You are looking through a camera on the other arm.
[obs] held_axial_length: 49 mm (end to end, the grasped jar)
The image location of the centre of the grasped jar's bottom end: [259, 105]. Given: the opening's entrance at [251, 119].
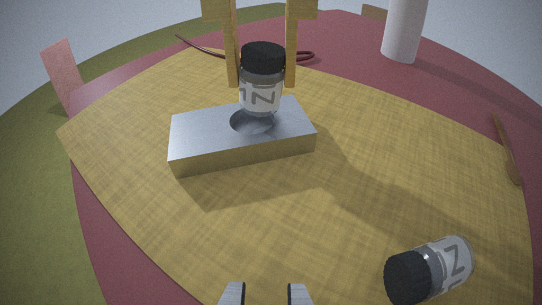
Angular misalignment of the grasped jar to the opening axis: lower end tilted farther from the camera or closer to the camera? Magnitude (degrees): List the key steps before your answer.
Lower end at [259, 105]
30 mm back along its center line: [261, 73]
If it were straight, that would be at [258, 71]
The difference has a component of 1.2 px closer to the camera
At about 0.58 px/mm, that's 1.2 / 0.58 = 2.1 mm
Its top leans asin(2.1 / 30) = 4° that way, so its lower end points farther from the camera
=> 4 deg farther
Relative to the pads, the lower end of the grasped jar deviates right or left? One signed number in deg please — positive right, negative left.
-6
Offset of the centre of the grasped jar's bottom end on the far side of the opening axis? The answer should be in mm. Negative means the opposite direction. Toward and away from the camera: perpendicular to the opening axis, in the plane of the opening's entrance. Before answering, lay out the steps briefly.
Lower end at [259, 105], opening at [251, 119]
Gap along the axis ≈ 7.7 mm
Pushed straight in, it lands at [259, 113]
Its miss has a component of 5.7 px farther from the camera
Scale that way ≈ 0.73 px/mm
Offset = 5.7 / 0.73 = 7.8 mm
=> 7.8
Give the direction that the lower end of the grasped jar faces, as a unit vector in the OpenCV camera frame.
[-0.09, 0.65, 0.75]
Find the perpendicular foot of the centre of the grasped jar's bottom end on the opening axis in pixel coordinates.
[251, 111]
